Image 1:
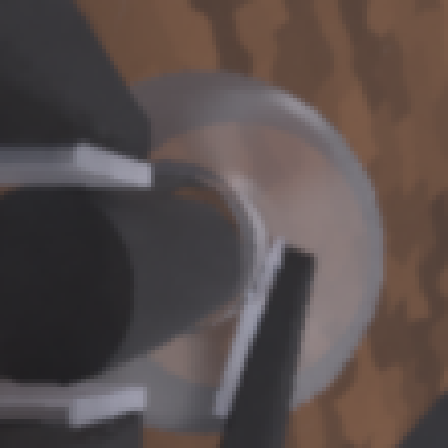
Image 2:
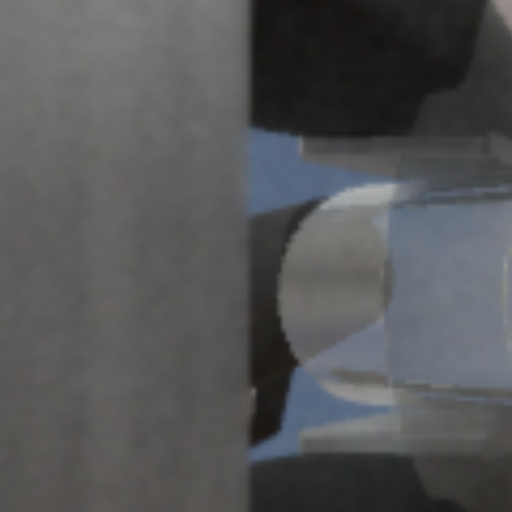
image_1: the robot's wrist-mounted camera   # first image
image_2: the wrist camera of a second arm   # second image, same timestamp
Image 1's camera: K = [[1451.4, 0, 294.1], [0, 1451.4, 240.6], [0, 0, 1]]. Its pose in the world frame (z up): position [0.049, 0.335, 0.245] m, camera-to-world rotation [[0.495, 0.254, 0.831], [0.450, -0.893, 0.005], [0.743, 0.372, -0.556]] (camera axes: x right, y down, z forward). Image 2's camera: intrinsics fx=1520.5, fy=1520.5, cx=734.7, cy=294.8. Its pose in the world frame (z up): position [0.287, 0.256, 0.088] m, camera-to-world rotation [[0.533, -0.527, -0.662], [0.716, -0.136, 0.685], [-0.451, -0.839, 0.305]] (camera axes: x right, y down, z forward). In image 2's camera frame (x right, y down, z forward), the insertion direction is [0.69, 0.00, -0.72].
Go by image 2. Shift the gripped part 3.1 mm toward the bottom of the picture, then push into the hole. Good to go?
Not yet. Swing the gripped part's back end 14 degrees toward the top of the picture and 11 degrees further from the camera, pivoting on its tip. Then make that move, and guide it straight in.
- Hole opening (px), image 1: [166, 248]
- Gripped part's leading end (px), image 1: [186, 258]
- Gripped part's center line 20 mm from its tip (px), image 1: [104, 274]
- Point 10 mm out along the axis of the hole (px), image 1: [156, 247]
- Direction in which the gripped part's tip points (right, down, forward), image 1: [0.31, -0.07, 0.95]
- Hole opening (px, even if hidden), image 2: [379, 295]
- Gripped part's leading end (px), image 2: [340, 263]
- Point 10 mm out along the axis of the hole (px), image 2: [325, 295]
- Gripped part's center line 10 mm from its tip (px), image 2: [275, 289]
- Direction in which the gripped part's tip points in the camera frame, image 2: [0.78, -0.25, -0.57]
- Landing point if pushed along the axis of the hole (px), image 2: [378, 261]
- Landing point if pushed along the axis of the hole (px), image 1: [192, 258]

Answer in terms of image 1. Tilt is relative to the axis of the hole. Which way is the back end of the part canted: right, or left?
It's canted left.

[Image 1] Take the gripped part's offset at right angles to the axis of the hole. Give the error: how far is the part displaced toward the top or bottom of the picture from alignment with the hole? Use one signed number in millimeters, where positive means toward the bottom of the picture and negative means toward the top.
+1.1 mm

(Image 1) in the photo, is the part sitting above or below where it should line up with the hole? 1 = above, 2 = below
2
